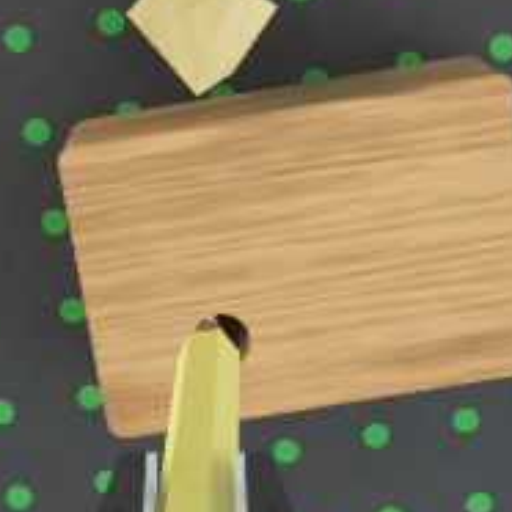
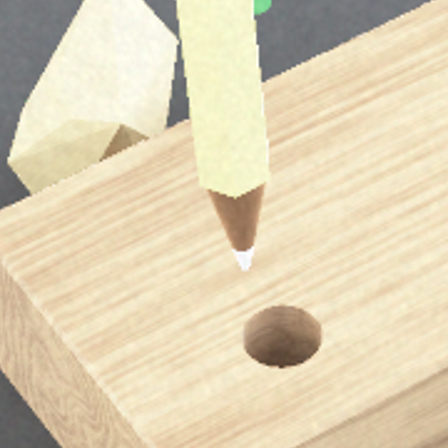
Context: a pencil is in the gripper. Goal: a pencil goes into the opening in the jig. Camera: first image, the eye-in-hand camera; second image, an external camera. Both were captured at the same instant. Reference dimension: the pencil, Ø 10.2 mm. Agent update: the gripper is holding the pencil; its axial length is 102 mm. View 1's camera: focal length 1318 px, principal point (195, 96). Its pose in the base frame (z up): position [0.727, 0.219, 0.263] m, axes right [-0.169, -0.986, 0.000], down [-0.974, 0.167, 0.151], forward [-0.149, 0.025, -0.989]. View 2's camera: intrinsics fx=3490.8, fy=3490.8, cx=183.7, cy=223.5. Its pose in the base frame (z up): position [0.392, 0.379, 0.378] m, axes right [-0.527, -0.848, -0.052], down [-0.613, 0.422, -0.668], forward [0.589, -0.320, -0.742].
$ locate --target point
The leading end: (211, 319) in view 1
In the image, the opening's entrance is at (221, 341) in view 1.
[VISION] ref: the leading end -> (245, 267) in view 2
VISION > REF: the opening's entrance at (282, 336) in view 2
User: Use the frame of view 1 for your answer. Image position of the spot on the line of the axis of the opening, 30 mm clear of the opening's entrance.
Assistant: (225, 403)

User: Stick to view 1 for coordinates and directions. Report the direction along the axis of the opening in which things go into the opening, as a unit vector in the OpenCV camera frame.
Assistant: [0.00, -0.15, 0.99]

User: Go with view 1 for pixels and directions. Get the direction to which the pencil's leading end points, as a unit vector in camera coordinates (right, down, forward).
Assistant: [0.04, -0.15, 0.99]

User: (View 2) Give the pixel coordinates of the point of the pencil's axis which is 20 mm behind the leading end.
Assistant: (233, 164)

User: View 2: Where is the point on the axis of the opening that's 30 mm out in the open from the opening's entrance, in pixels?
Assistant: (274, 181)

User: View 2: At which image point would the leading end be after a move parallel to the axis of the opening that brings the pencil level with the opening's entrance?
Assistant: (247, 305)

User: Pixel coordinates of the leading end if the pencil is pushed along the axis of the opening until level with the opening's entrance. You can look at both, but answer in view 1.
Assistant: (211, 306)

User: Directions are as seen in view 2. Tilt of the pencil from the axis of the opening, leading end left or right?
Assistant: right

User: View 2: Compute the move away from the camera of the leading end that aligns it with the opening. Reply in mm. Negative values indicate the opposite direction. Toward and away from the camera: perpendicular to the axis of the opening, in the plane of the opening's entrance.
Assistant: -5.7

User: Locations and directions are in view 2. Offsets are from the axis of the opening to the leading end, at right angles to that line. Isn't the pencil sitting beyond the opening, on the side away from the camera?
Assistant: Yes
